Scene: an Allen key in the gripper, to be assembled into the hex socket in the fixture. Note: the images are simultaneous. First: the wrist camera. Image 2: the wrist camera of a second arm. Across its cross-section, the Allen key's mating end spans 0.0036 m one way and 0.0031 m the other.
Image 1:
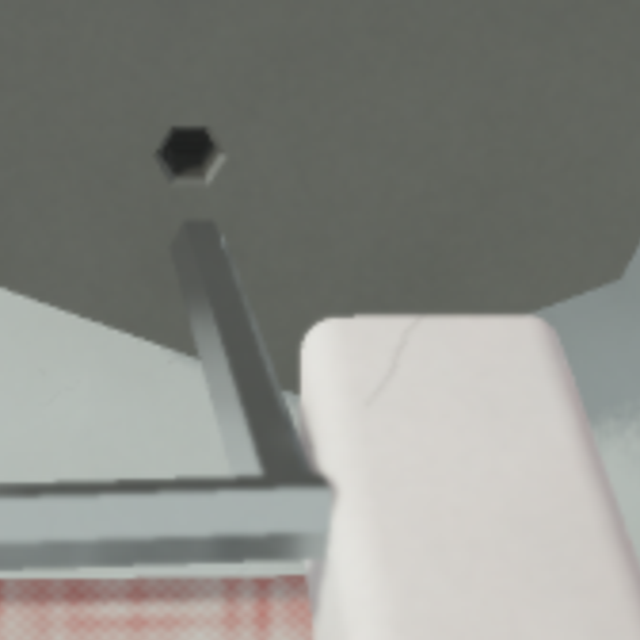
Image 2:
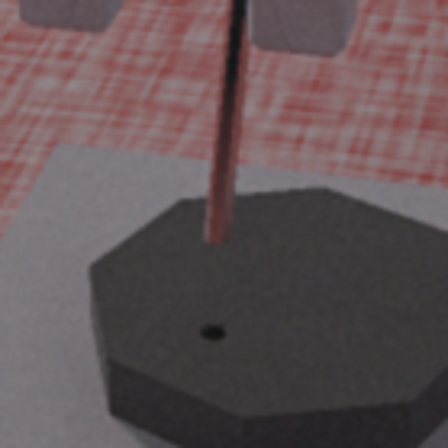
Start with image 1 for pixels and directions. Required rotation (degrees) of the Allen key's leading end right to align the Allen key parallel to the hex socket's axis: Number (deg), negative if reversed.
3
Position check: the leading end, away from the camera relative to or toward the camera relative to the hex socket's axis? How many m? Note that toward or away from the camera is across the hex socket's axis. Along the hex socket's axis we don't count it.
Toward, 0.0007 m
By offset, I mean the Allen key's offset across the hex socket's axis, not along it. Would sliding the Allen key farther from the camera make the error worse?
No
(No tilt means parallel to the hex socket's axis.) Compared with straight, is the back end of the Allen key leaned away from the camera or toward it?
Toward the camera
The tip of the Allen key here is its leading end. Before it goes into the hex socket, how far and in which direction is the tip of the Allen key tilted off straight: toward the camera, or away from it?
11° away from the camera
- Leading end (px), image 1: (198, 245)
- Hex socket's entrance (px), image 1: (190, 155)
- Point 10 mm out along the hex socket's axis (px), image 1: (195, 220)
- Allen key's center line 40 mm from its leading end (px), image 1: (269, 467)
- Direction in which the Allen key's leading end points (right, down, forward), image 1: [-0.07, -0.13, 0.99]
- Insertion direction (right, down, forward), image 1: [-0.03, -0.33, 0.94]
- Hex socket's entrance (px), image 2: (214, 331)
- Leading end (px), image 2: (216, 240)
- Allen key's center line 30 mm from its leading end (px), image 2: (238, 28)
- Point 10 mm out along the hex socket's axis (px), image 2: (214, 273)
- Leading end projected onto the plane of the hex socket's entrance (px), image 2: (215, 328)
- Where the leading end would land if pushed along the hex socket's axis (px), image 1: (190, 145)
